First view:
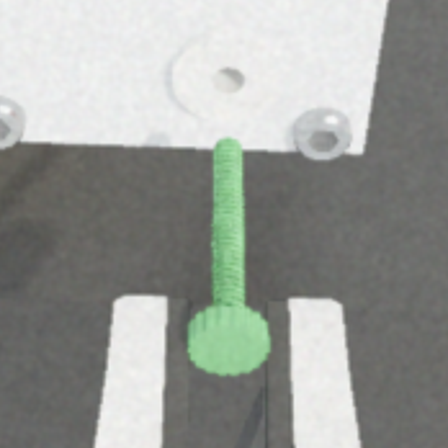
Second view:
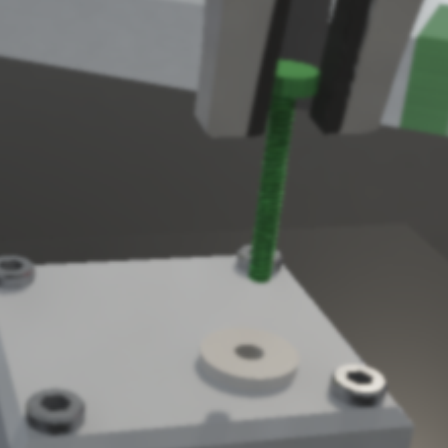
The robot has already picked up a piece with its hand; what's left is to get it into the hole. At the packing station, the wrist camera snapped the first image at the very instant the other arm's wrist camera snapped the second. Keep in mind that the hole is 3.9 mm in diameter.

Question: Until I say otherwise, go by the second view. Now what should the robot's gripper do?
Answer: It's lined up and straight, so push it straight in.
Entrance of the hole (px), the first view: [228, 80]
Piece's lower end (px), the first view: [227, 145]
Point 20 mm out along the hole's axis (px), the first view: [228, 212]
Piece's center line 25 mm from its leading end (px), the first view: [228, 340]
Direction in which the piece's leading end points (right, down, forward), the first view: [0.01, -0.63, 0.78]
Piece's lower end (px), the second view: [259, 278]
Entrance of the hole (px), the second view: [249, 352]
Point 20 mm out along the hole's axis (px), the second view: [269, 206]
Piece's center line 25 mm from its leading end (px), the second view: [286, 79]
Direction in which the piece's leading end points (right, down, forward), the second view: [-0.07, 0.88, 0.46]
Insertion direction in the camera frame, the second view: [-0.07, 0.88, 0.46]
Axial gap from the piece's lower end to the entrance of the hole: 10 mm
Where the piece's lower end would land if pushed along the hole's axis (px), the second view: [249, 352]
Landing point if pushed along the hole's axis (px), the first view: [227, 80]
